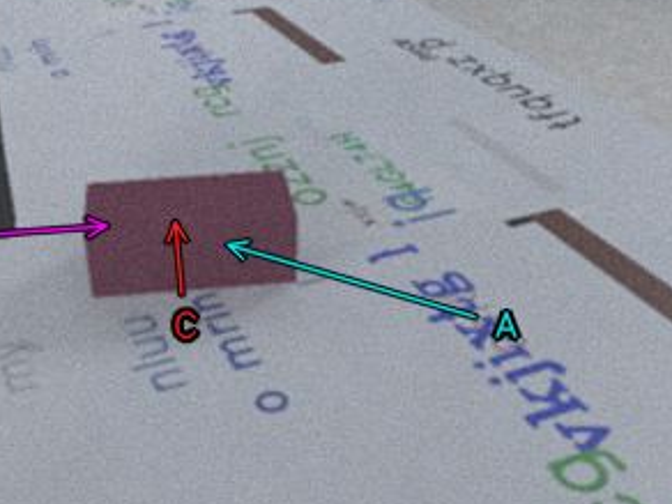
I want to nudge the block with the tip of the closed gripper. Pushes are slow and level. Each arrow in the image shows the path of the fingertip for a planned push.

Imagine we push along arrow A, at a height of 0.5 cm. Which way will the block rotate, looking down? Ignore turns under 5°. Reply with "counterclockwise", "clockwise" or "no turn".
counterclockwise
